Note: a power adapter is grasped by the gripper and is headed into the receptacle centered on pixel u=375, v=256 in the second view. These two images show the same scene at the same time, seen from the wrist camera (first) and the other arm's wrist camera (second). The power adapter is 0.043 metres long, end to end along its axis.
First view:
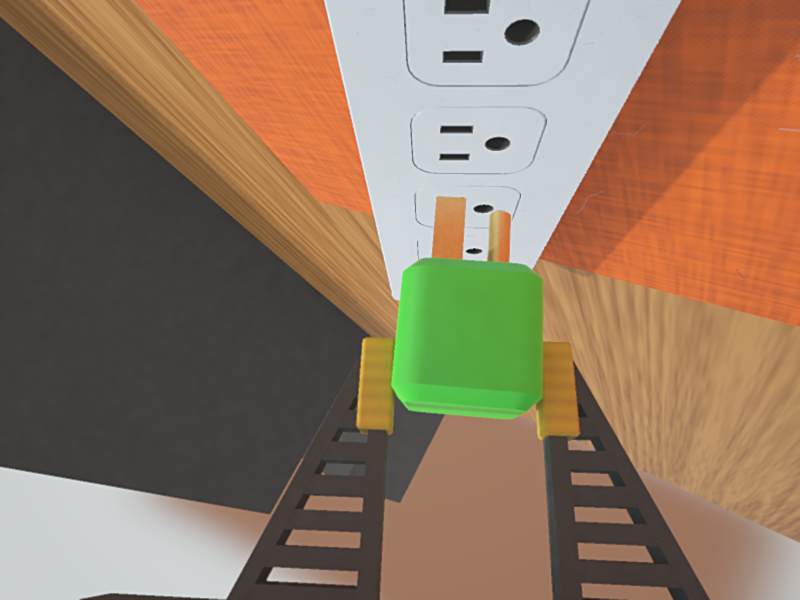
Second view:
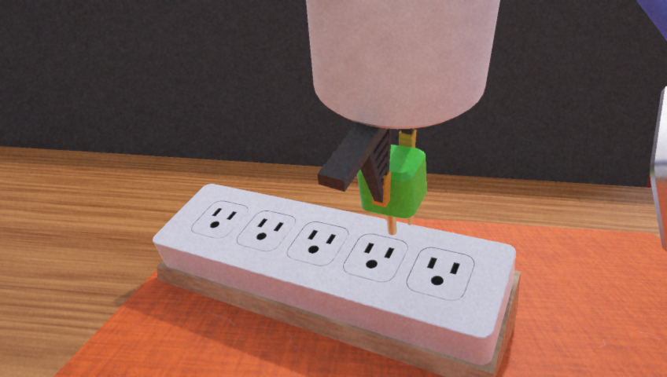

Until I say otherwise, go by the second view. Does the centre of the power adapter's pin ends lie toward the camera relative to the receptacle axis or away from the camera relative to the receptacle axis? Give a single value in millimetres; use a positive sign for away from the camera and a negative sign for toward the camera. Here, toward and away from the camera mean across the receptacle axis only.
-5.4
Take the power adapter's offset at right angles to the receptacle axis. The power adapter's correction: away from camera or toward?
Away from the camera.
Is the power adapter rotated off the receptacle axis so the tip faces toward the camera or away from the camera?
Toward
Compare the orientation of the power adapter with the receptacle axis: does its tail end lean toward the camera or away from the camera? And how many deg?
3° away
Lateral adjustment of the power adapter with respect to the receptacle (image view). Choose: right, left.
Left
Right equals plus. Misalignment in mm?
13.9 mm
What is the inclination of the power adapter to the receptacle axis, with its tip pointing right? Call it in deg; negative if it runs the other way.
-2
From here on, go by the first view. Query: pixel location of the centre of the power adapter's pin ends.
(473, 212)
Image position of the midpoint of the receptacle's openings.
(475, 143)
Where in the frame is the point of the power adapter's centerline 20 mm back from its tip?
(468, 298)
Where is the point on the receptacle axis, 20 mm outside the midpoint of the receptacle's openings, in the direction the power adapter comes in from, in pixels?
(475, 213)
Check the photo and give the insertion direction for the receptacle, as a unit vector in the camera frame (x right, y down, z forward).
[0.04, -0.96, 0.29]
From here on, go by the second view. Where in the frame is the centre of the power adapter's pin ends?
(396, 225)
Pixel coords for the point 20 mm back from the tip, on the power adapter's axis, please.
(394, 195)
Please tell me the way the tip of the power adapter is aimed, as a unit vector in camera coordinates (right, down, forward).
[0.14, 0.81, 0.58]
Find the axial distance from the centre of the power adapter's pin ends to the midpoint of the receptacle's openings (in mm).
27.0
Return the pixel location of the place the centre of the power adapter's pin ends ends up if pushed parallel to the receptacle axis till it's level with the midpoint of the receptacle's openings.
(400, 260)
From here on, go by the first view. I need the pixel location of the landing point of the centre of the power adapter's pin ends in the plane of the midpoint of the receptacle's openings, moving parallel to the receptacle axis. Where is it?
(472, 108)
